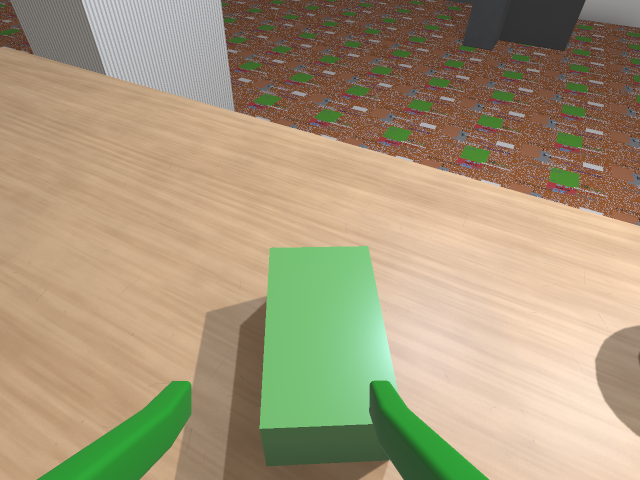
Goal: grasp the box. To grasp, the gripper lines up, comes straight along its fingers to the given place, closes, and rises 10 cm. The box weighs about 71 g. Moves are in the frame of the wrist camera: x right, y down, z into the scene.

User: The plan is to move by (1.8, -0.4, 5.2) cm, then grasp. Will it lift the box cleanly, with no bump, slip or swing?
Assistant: Yes

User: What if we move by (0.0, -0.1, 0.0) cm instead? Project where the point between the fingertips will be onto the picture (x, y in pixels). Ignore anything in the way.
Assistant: (281, 397)

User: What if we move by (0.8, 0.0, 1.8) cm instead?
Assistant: (302, 382)

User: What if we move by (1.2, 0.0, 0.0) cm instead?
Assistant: (310, 399)

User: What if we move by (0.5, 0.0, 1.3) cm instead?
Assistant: (294, 386)

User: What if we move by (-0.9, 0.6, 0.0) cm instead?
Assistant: (258, 414)

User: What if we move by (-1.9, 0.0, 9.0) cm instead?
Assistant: (263, 341)
